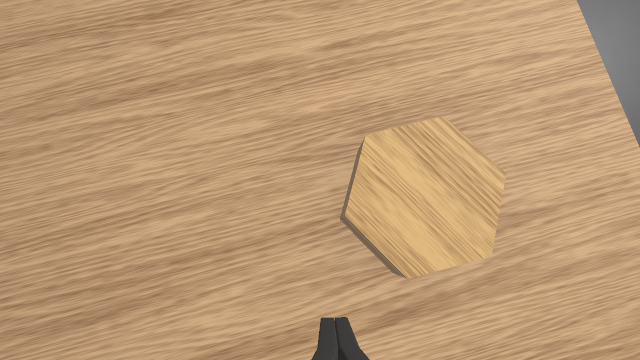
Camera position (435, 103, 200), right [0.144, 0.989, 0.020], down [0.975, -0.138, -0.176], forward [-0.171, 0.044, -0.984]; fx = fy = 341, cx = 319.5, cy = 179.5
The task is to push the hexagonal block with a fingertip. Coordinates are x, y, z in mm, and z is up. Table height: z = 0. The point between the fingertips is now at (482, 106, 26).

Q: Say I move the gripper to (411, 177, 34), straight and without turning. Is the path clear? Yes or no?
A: No
